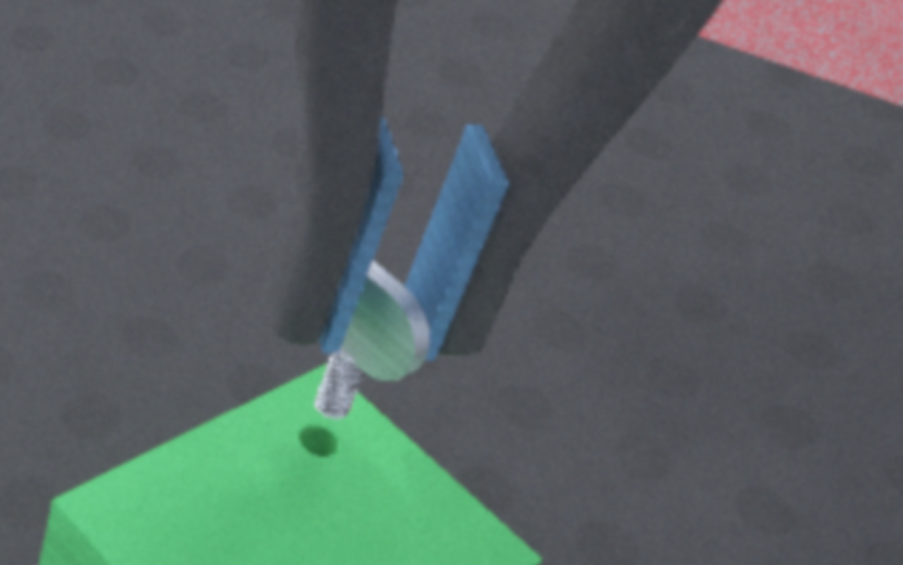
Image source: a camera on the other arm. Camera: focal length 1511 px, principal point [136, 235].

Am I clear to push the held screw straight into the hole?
Yes. It's lined up and straight, so slide it straight in.
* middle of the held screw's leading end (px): [332, 407]
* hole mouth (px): [319, 440]
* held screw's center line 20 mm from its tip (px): [372, 298]
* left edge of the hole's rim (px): [300, 433]
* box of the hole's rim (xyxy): [300, 425, 339, 455]
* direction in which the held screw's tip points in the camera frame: [-0.18, 0.76, 0.62]
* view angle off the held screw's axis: 47 degrees
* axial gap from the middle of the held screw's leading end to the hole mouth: 6.7 mm
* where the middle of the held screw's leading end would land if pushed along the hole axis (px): [319, 440]
